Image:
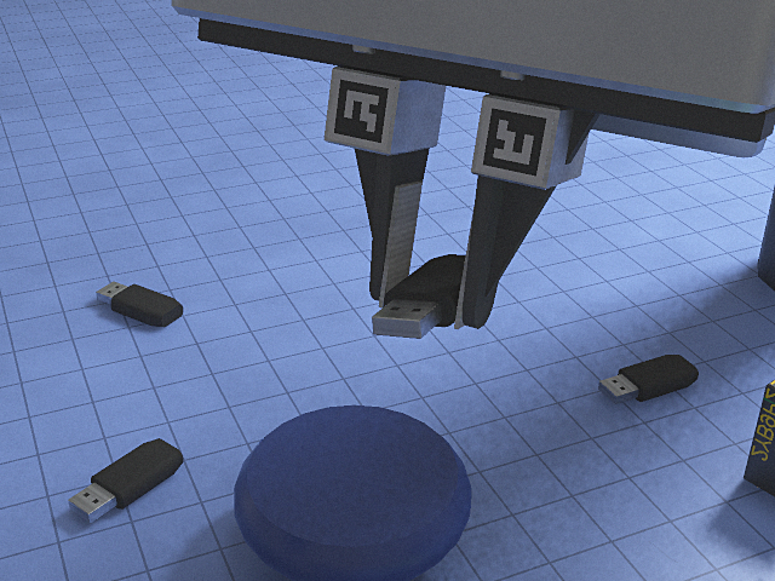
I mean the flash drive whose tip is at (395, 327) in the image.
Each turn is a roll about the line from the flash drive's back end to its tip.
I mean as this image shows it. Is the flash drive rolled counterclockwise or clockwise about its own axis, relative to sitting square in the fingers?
counterclockwise
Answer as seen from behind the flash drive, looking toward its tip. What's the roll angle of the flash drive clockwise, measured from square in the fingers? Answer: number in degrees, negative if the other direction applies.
10.9
